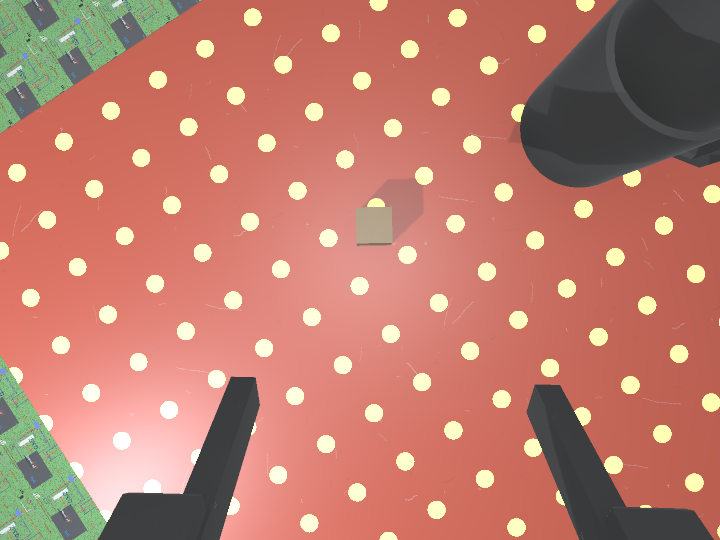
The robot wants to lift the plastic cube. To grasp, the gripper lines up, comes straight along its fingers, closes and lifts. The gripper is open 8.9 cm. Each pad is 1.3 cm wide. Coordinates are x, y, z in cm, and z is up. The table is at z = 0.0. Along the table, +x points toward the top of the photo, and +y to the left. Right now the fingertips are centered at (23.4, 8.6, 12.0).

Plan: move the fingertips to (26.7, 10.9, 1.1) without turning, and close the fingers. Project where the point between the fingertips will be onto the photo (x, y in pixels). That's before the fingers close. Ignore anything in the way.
(342, 282)

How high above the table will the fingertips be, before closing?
1.1 cm

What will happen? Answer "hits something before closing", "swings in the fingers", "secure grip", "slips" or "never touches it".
never touches it

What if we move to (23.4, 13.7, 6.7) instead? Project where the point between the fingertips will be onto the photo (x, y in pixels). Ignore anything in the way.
(274, 358)

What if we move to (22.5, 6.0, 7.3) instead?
(444, 381)

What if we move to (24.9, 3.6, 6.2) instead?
(492, 325)

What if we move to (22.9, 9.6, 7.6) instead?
(364, 374)
